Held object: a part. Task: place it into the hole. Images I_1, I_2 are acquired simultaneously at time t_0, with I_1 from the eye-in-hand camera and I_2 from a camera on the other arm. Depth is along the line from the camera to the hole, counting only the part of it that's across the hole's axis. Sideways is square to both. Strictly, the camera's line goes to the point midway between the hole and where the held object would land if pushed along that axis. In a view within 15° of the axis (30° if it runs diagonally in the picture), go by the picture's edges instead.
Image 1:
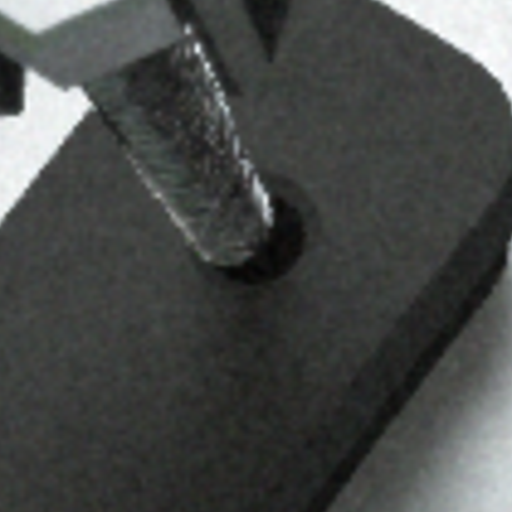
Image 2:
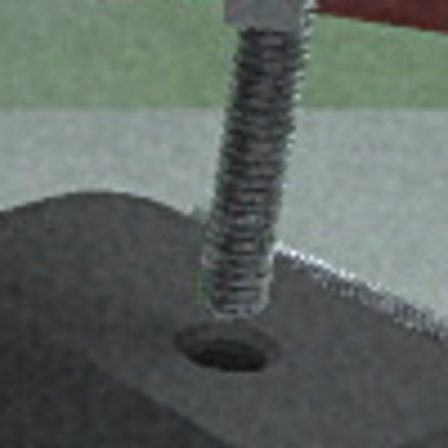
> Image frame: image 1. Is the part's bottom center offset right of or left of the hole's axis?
left
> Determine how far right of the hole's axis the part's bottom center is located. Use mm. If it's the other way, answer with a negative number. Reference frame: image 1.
-2
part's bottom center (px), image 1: (230, 224)
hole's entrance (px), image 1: (254, 233)
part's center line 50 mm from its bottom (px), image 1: (107, 10)
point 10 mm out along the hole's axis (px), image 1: (238, 204)
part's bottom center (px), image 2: (230, 304)
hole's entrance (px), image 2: (228, 346)
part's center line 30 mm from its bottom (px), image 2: (263, 99)
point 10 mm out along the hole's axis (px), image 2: (238, 281)
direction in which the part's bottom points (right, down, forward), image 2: [-0.08, 0.83, 0.56]
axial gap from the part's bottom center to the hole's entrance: 6 mm
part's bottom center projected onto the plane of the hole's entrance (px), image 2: (225, 340)
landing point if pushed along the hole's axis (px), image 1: (239, 239)
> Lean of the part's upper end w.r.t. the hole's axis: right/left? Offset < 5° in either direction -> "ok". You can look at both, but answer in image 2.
ok
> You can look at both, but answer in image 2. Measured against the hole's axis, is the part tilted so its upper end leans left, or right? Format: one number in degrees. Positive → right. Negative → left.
1
